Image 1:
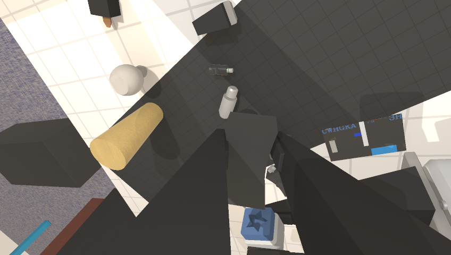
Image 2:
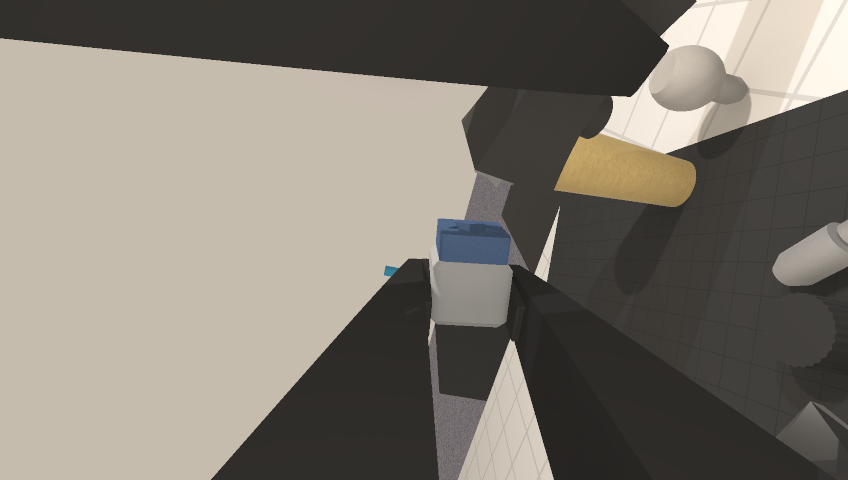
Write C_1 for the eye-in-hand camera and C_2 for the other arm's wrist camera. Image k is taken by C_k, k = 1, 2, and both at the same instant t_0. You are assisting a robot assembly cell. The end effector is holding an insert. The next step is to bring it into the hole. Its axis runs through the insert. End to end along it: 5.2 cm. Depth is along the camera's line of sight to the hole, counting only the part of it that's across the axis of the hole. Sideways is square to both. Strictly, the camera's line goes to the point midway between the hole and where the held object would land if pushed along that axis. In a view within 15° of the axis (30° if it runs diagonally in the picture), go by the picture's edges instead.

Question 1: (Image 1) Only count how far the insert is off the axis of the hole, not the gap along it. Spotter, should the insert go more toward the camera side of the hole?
Yes
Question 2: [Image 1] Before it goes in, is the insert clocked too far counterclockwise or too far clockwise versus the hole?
counterclockwise
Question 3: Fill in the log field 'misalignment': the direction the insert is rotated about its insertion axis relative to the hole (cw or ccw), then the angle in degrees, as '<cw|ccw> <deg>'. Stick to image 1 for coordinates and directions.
ccw 8
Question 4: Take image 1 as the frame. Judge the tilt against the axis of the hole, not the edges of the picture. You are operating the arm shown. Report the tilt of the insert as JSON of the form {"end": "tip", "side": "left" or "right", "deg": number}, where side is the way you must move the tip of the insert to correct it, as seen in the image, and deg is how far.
{"end": "tip", "side": "right", "deg": 31}
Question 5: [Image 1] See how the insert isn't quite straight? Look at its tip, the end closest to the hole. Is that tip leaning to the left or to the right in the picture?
Left
